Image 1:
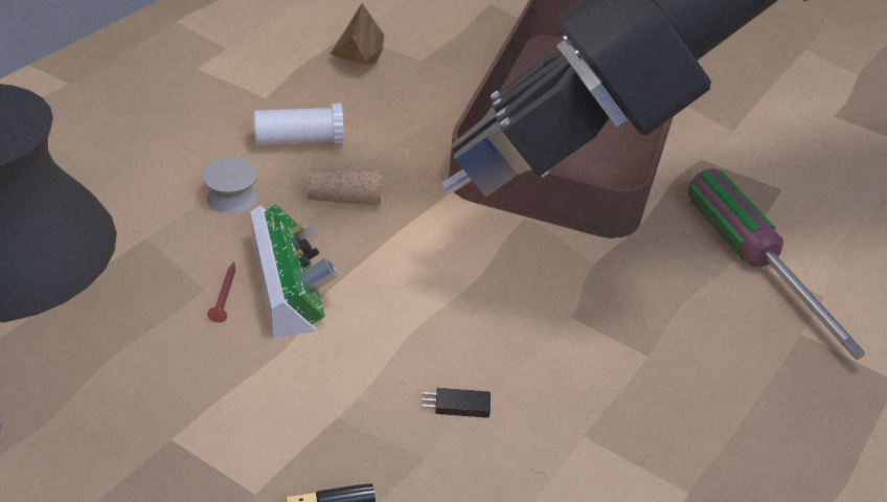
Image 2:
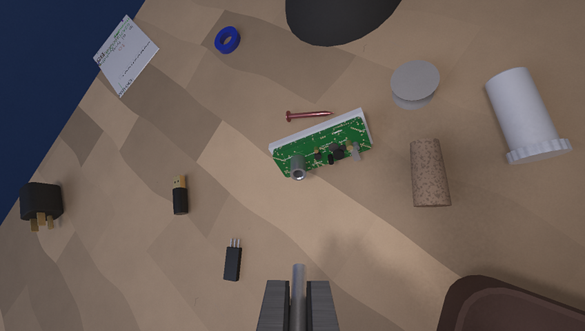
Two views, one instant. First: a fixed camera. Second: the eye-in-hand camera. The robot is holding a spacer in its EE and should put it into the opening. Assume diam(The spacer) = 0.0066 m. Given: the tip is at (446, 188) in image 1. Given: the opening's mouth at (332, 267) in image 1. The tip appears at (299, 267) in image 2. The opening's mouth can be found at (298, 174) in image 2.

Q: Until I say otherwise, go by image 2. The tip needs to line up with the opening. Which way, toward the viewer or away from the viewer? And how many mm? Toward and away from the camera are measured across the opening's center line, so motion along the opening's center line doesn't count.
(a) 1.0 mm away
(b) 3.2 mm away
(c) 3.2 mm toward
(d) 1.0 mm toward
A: b
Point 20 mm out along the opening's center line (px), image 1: (367, 245)
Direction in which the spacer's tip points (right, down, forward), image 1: [-0.83, 0.52, 0.20]
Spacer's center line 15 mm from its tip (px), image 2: (298, 301)
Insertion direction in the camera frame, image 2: [0.01, -0.65, 0.76]
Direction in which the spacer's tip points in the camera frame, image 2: [0.05, -0.63, 0.78]
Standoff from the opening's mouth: 66.5 mm
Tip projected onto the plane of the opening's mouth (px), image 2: (298, 171)
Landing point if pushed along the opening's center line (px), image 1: (328, 261)
